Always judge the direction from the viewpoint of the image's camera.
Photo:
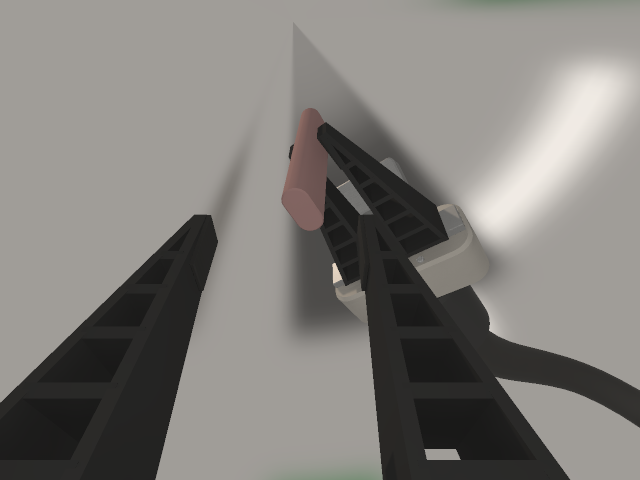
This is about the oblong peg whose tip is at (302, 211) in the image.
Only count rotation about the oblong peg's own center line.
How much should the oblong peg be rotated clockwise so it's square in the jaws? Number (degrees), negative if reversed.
-6

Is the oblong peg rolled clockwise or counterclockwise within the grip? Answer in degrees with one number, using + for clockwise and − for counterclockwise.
+6
